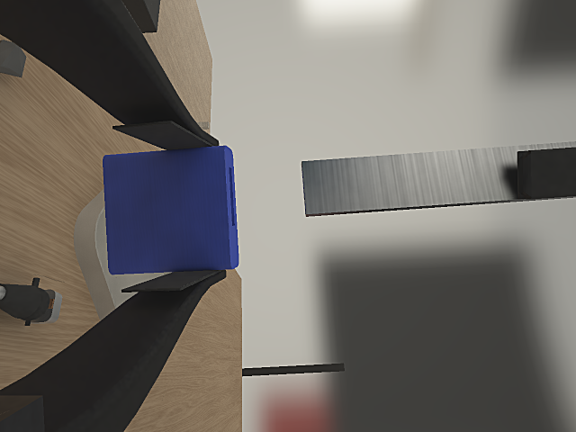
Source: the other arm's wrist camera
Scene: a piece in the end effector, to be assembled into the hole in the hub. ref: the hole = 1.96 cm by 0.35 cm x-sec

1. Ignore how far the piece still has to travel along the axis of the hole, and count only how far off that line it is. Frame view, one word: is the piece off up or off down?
up
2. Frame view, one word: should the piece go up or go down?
down
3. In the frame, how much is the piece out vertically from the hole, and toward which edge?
1.0 mm, toward the top edge
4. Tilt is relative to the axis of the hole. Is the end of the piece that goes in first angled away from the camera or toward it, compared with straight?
toward
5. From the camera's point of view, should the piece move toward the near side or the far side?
Toward the near side.
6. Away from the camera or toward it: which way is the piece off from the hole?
away
